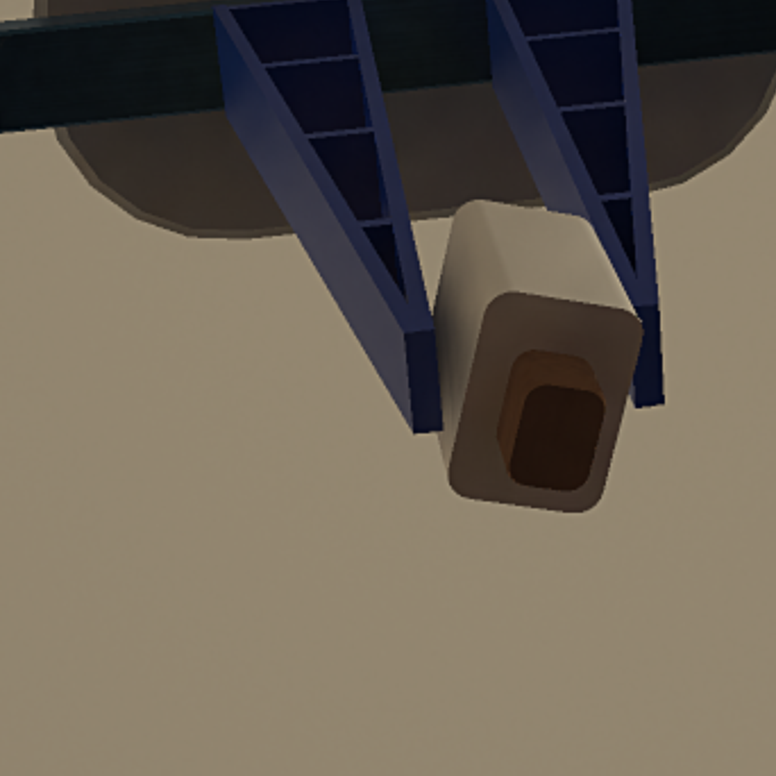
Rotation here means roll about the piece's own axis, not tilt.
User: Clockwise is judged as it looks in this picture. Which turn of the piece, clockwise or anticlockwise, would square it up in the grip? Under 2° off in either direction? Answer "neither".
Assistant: Anticlockwise
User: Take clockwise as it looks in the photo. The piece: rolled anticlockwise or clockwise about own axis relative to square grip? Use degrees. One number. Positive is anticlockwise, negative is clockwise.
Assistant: -16.7
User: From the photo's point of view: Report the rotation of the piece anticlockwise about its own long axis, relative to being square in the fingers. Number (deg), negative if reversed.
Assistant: -16.7
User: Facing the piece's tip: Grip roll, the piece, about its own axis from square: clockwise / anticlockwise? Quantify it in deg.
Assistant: Clockwise, 16.7°
